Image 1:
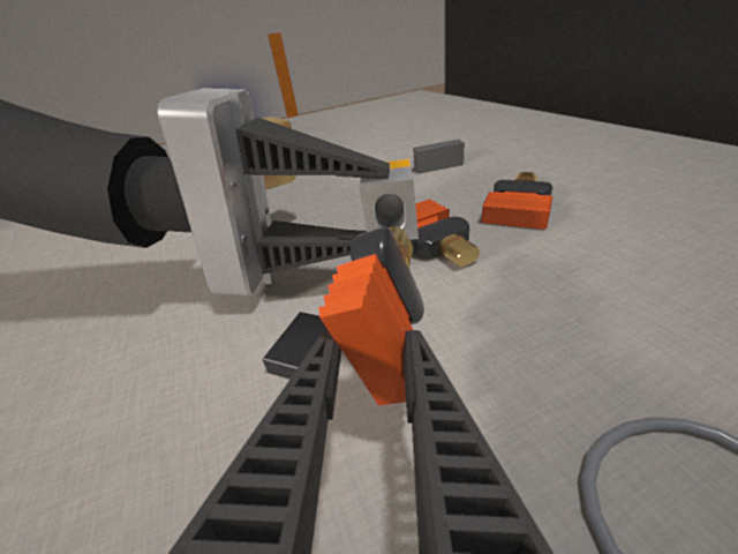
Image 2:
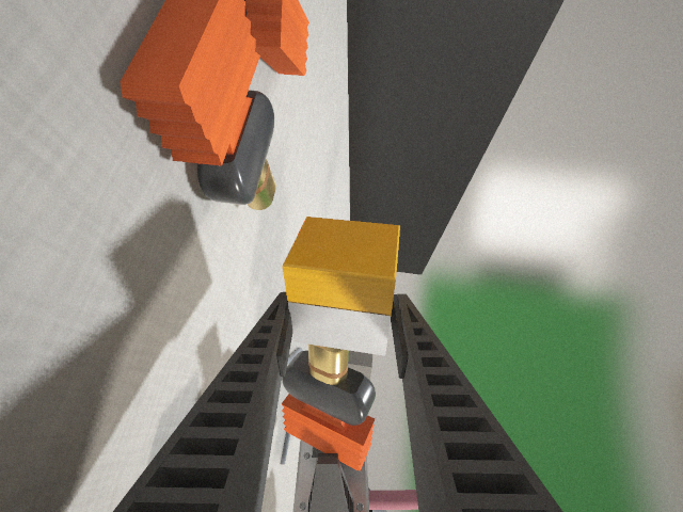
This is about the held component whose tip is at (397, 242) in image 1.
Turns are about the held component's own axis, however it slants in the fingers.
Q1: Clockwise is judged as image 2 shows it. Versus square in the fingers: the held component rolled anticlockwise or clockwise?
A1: Clockwise
